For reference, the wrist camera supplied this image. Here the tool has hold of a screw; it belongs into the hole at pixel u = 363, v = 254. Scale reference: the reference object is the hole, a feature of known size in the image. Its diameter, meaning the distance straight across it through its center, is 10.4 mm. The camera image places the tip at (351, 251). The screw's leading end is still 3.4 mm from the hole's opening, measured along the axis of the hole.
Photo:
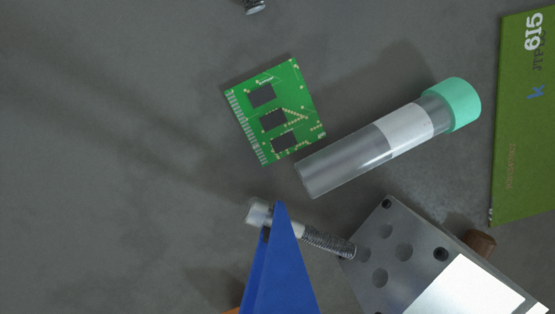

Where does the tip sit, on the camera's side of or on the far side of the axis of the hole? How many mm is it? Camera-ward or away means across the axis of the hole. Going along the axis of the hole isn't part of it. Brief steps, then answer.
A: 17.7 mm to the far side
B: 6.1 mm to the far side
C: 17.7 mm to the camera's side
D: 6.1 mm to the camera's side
Tip at (351, 251), hole at (363, 254)
Gap along the axis ≈ 3.4 mm
Pushed straight in, it lands at (355, 253)
Its miss has a component of 7.4 px away from the camera
Scale that way ≈ 1.22 px/mm
Offset = 7.4 / 1.22 = 6.1 mm
=> B
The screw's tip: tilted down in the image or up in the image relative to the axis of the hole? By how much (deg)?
up, 7°
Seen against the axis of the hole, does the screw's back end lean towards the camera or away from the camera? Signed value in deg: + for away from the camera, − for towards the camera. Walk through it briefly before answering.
If it were straight, the screw would be seen about 50° from end-on
It's seen about 57° from end-on
Its back end leans 57 - 50 = 7° away from the camera, so its tip points towards the camera
=> 7
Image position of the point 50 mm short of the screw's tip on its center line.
(277, 221)
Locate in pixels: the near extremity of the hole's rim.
(369, 257)
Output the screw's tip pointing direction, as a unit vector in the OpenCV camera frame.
[0.88, 0.41, 0.21]
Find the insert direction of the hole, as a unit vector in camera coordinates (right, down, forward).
[0.80, 0.52, 0.30]
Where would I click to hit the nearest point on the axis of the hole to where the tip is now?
(359, 251)
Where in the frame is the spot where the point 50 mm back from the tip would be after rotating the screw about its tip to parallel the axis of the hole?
(285, 212)
